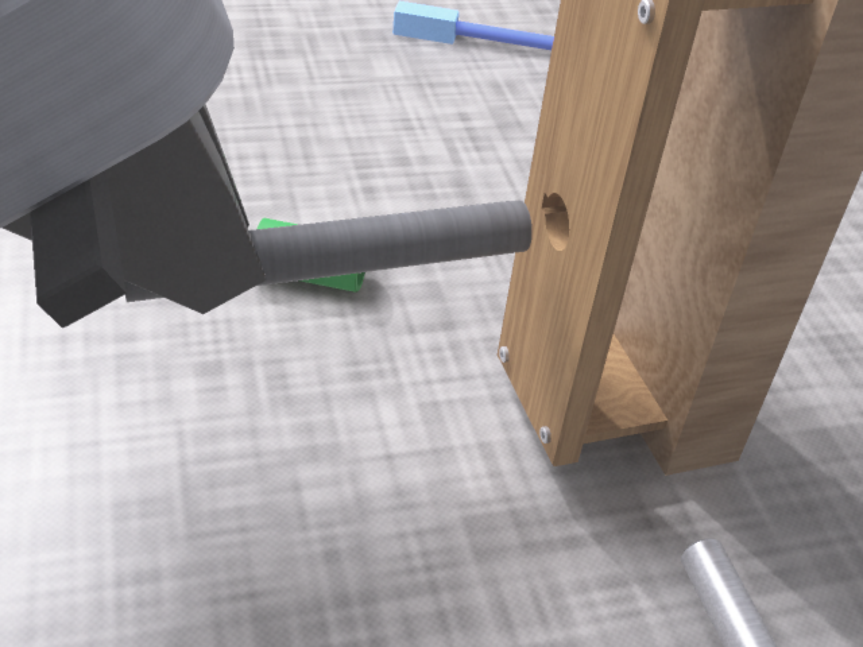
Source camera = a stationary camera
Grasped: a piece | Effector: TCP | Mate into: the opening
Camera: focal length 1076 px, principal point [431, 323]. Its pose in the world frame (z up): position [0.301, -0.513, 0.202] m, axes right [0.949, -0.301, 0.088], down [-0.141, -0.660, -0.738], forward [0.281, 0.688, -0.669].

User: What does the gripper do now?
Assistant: It's lined up and straight, so slide it straight in.
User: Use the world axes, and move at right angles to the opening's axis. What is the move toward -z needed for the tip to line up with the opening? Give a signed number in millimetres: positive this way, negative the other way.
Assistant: 0.0
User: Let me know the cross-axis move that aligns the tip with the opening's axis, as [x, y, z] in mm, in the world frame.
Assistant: [0.0, -0.1, 0.0]
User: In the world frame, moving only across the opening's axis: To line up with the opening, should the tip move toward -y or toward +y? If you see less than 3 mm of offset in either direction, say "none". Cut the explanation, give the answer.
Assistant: none
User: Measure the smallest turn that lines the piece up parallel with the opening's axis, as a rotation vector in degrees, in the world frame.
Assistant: [0, 0, 0]
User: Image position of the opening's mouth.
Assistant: [556, 221]
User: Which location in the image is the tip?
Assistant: [522, 225]
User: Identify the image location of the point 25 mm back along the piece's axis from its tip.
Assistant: [410, 239]
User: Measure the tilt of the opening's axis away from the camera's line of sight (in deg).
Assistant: 66°
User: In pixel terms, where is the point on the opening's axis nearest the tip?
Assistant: [522, 226]
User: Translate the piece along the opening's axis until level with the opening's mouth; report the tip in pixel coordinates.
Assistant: [556, 221]
